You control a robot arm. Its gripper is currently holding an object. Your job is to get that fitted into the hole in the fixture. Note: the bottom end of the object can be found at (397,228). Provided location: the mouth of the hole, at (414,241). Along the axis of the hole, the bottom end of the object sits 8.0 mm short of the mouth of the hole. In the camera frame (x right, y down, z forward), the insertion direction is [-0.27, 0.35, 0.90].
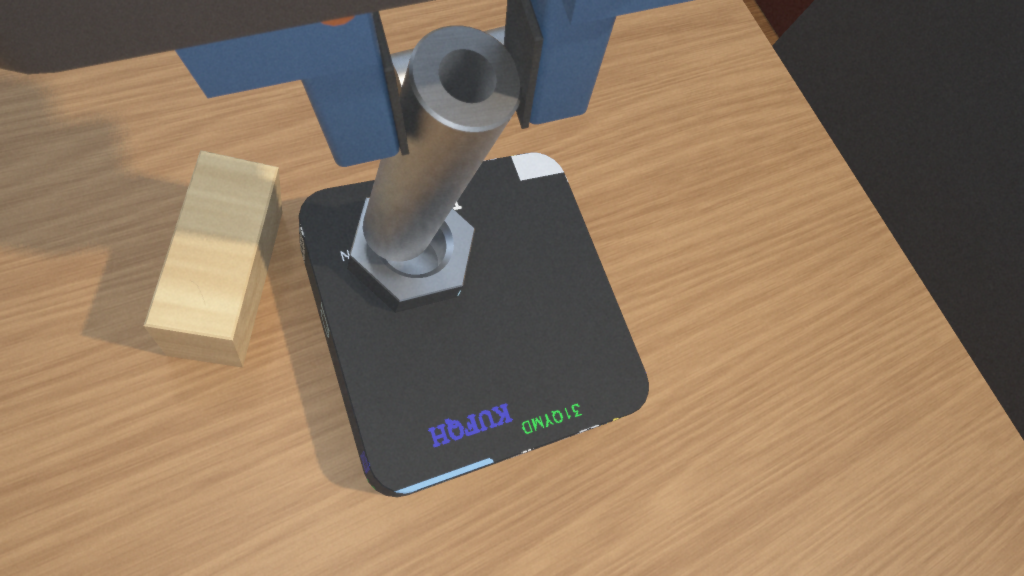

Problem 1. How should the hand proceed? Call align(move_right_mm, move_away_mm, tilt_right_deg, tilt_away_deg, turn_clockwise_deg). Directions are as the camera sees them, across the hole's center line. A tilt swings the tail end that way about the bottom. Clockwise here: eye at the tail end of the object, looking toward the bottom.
align(6.1, 1.4, -3, 7, 0)

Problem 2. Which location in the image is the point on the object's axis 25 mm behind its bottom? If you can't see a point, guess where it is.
(410,199)

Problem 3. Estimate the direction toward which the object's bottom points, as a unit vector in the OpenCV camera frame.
[-0.30, 0.22, 0.93]

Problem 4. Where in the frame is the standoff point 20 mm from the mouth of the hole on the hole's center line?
(424,212)

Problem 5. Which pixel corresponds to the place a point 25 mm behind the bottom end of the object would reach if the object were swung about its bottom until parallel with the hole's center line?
(409,188)

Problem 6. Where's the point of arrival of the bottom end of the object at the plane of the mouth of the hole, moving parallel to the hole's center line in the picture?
(394,239)

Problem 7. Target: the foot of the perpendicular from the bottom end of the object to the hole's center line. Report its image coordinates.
(418,230)
